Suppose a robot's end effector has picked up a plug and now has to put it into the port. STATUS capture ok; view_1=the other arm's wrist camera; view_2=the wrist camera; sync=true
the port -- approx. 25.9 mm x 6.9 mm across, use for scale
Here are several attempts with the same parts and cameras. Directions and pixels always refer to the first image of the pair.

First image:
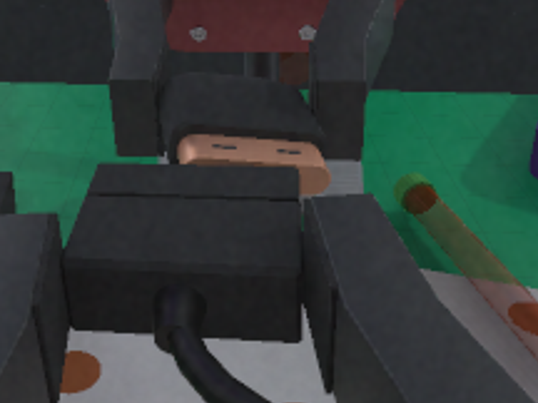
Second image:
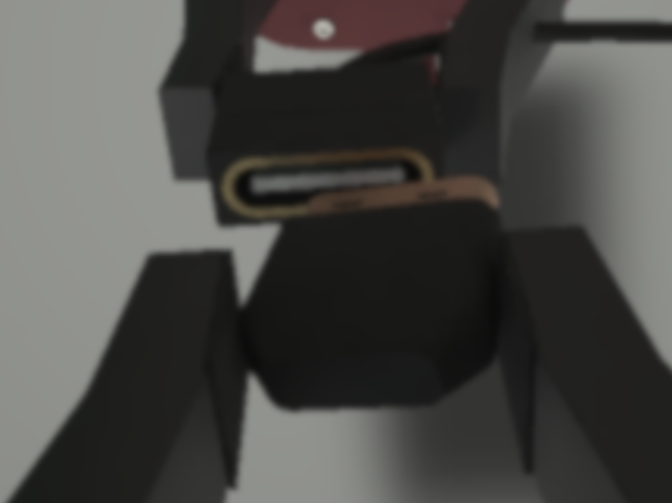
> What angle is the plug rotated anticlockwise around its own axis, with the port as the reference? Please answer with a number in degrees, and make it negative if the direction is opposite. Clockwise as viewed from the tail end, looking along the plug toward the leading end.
12
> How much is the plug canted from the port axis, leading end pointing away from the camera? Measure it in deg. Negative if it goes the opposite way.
-2
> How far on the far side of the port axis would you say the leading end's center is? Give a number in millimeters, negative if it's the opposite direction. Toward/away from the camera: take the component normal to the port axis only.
-1.7

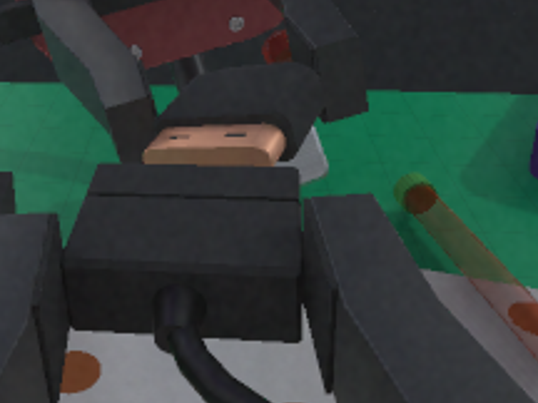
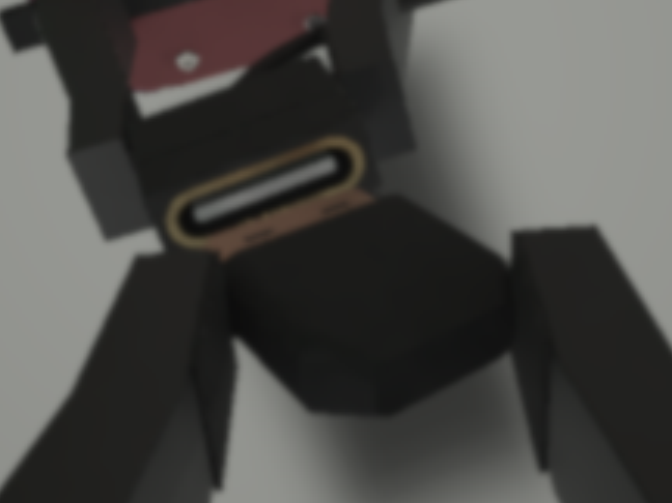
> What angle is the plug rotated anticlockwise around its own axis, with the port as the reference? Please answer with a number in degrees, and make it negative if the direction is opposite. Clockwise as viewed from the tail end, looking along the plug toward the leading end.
-14
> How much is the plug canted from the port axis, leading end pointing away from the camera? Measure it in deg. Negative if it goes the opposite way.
5
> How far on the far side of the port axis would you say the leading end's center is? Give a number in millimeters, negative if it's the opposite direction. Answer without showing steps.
-0.1

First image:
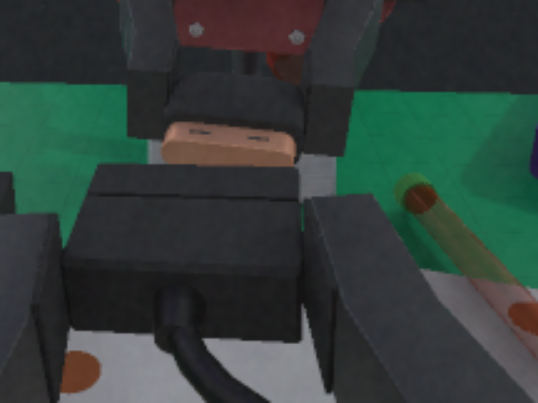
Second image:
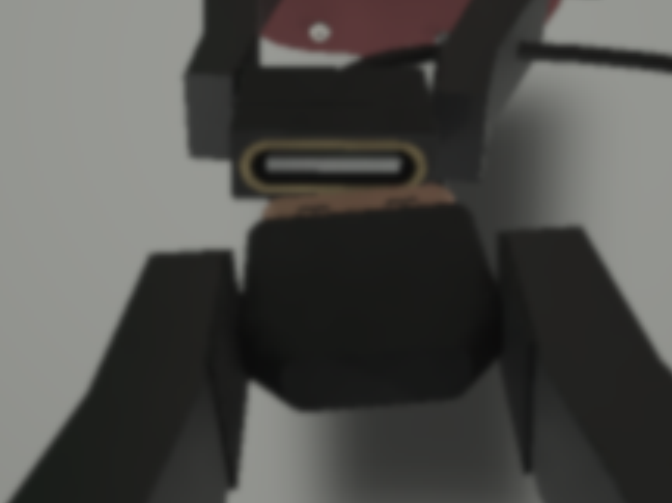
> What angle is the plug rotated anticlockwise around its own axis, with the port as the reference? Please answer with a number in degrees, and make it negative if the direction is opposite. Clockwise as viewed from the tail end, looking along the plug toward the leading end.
5
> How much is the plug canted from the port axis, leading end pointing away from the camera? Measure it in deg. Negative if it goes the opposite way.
-2
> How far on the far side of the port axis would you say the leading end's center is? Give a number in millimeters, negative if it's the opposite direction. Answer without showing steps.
5.3

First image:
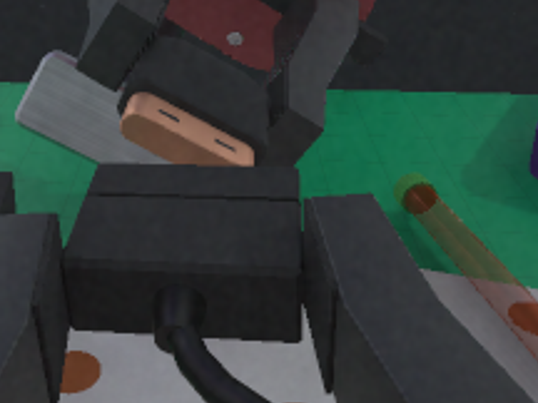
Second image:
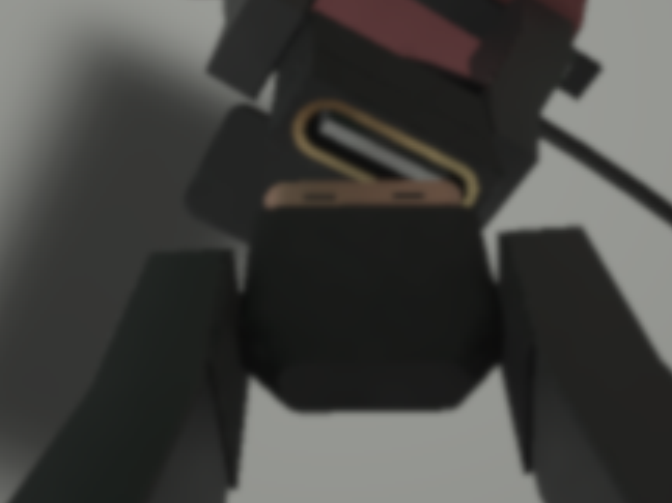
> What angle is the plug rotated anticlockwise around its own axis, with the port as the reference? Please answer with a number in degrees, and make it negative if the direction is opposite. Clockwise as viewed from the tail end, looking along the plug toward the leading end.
31
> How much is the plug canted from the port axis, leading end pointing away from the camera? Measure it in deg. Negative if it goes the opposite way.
2
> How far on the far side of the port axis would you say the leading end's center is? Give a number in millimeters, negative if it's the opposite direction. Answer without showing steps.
-1.5
